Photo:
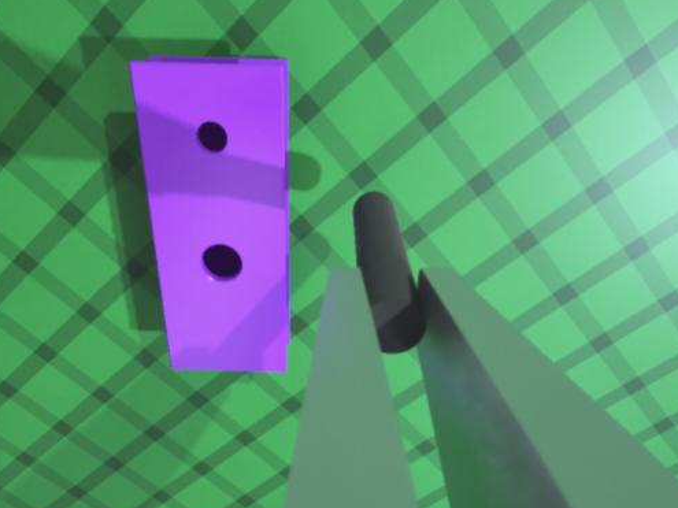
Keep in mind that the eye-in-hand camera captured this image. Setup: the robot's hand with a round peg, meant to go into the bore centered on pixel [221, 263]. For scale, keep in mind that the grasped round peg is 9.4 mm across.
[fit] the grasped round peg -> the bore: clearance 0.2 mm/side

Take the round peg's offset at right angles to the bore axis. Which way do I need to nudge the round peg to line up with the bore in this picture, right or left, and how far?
Left, 33.7 mm
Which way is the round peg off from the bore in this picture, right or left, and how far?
Right, 33.7 mm
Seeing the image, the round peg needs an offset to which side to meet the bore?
The left
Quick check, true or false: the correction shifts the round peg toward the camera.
False
